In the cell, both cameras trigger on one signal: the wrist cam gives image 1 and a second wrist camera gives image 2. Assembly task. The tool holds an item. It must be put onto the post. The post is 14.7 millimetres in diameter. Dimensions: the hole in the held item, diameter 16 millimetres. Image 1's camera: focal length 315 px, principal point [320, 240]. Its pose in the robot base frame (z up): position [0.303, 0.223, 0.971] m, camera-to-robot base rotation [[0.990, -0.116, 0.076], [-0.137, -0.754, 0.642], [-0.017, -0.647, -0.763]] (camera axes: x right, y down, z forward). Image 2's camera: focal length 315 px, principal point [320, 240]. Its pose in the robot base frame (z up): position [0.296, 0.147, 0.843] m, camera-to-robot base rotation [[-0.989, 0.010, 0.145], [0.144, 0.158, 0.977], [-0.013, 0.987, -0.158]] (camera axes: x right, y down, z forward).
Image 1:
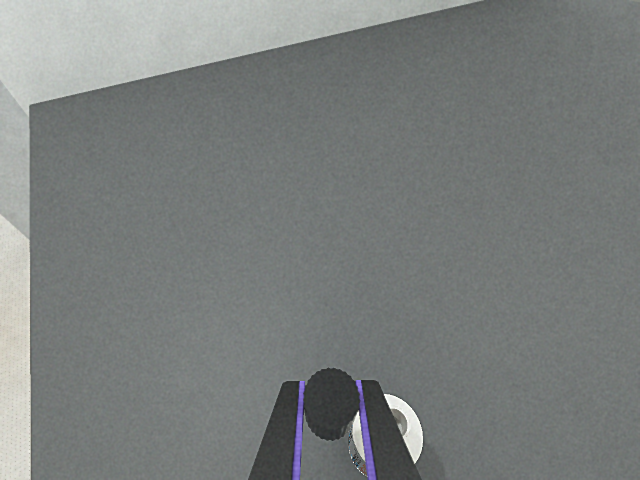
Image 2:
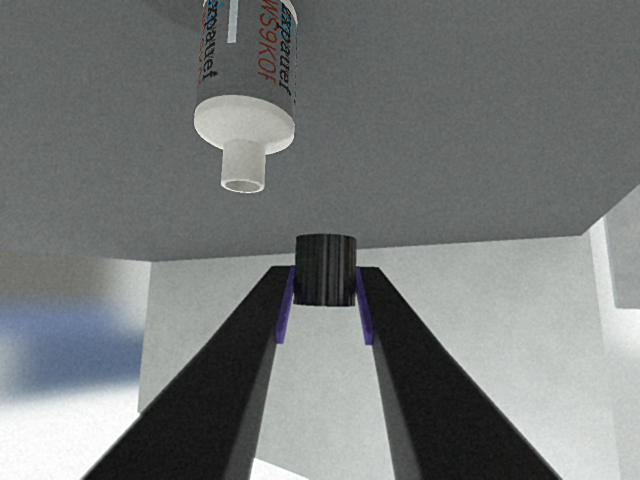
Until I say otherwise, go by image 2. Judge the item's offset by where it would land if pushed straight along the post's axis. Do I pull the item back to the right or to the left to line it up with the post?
left

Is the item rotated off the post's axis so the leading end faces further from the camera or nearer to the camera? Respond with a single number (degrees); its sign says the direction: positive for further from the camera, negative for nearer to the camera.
-1
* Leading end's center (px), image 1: [329, 411]
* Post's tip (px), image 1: [394, 423]
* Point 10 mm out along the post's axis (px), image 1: [397, 418]
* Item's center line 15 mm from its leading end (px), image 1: [330, 402]
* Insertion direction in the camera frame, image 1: [0.02, 0.65, 0.76]
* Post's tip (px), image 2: [242, 186]
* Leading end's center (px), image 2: [326, 238]
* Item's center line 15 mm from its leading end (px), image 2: [324, 282]
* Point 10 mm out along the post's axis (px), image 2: [241, 214]
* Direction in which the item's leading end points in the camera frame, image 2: [0.03, -0.99, 0.15]
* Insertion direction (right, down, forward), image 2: [0.01, -0.99, 0.16]
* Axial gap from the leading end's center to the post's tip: 17.9 mm
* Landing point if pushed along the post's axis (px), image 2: [326, 188]
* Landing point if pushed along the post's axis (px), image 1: [329, 420]
